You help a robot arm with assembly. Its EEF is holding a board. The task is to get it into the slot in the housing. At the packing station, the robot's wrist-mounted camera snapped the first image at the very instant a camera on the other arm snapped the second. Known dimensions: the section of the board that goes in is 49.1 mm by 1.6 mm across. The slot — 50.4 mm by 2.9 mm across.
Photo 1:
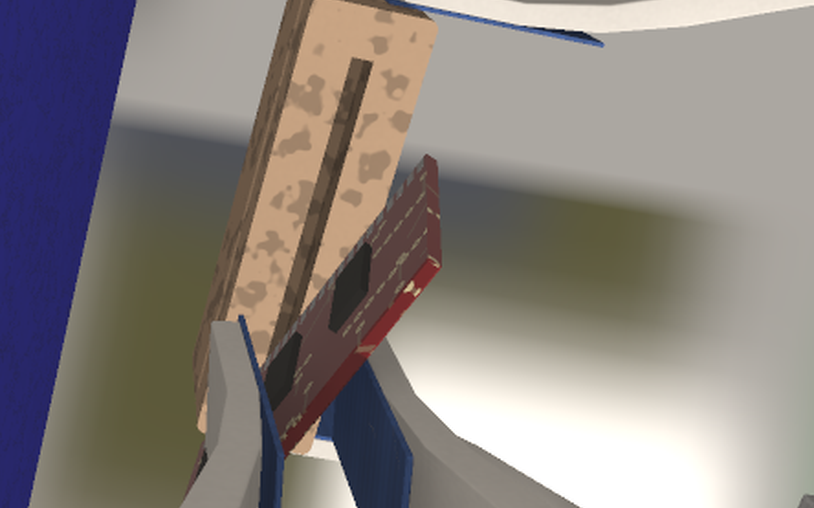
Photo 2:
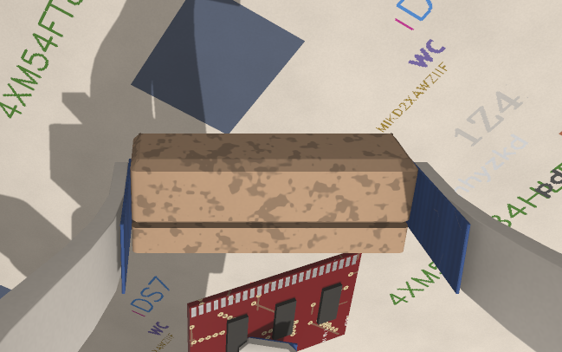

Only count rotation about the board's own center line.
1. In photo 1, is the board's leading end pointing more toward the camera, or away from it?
away
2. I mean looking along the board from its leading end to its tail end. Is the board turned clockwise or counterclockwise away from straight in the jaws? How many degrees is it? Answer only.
30.8° counterclockwise
